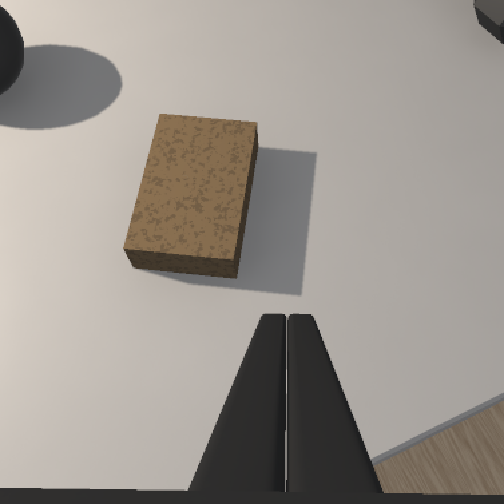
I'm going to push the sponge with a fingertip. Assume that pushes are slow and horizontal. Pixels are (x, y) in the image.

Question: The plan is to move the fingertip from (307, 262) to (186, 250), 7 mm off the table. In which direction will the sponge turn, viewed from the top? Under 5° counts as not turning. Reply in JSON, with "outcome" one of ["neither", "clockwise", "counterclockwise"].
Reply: {"outcome": "clockwise"}
